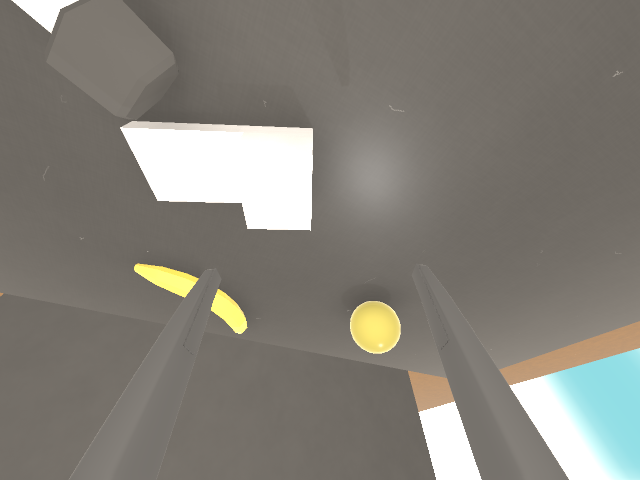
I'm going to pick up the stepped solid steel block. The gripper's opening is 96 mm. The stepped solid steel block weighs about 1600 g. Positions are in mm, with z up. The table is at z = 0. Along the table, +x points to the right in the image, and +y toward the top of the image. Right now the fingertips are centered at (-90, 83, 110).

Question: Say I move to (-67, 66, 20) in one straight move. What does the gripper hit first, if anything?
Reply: The stepped solid steel block

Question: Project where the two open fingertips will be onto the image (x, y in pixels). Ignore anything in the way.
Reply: (286, 200) and (402, 198)
